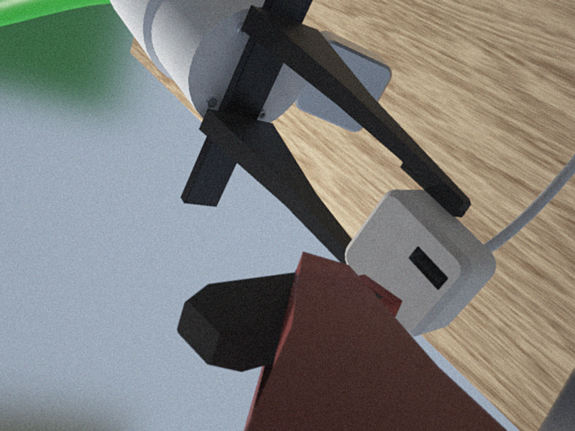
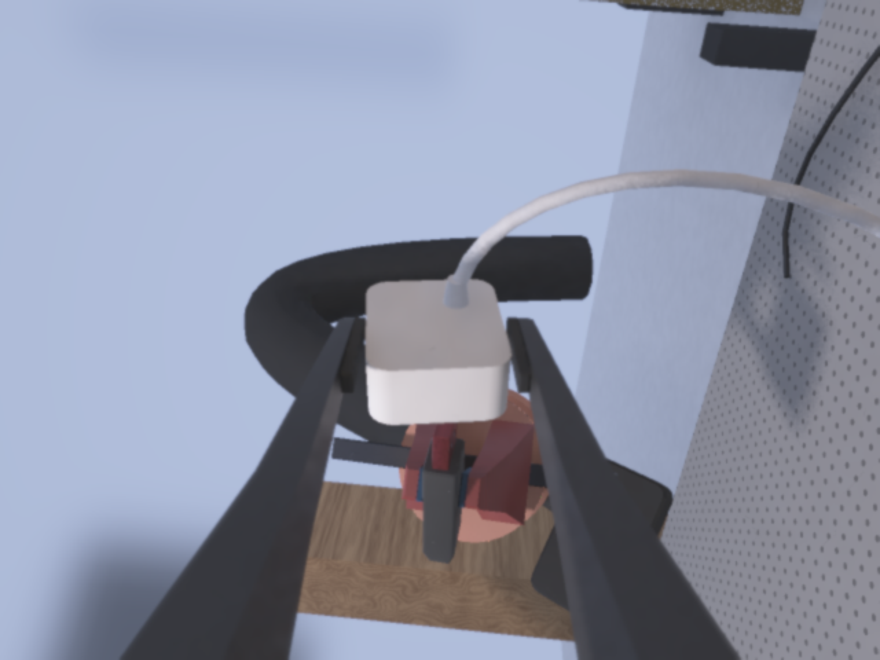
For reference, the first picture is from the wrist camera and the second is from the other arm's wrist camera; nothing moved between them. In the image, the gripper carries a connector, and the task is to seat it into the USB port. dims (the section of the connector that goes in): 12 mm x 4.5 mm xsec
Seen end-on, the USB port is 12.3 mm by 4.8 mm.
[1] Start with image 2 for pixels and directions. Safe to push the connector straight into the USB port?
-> Not yet. Turn the connector 15 degrees clockwise, as seen from its rear end. Move the connector 1.9 mm right and 4.3 mm toward the camera. Then guide it straight in.
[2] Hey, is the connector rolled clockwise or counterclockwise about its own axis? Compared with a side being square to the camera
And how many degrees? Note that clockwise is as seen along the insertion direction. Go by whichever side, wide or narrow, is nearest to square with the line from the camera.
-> 9 degrees counterclockwise
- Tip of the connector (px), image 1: (380, 295)
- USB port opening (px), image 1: (427, 267)
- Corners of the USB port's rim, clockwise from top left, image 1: (417, 245), (448, 278), (438, 290), (408, 257)
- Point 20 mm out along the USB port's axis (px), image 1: (383, 275)
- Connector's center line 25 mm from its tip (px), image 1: (307, 309)
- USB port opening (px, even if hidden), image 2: (454, 357)
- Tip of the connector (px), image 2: (445, 422)
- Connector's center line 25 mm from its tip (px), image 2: (443, 486)
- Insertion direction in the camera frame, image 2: [0.01, -0.82, -0.57]
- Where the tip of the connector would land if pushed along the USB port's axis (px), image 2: (446, 347)
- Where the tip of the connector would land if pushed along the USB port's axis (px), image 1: (436, 283)
